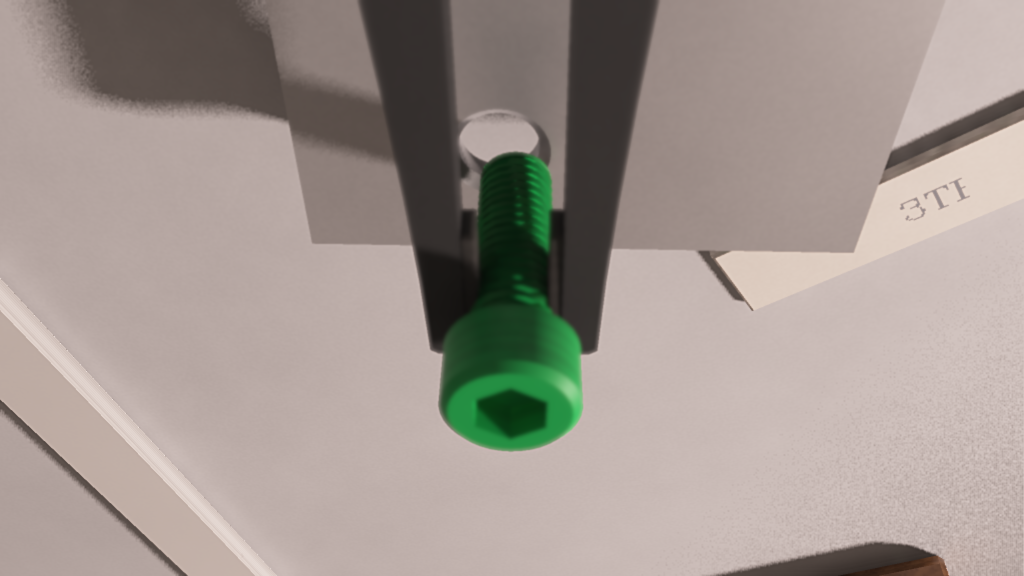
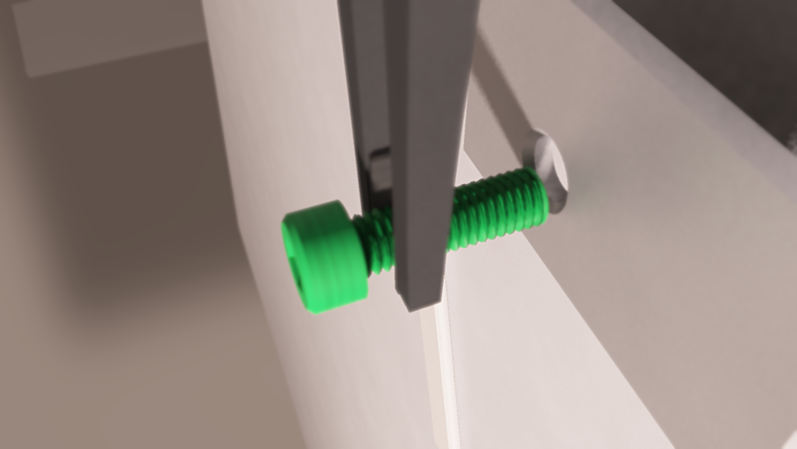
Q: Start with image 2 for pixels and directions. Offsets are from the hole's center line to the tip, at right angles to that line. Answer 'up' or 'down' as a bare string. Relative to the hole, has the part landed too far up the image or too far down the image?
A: down

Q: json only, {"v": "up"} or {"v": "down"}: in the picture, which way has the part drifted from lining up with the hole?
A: {"v": "down"}

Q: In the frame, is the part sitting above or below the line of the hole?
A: Below
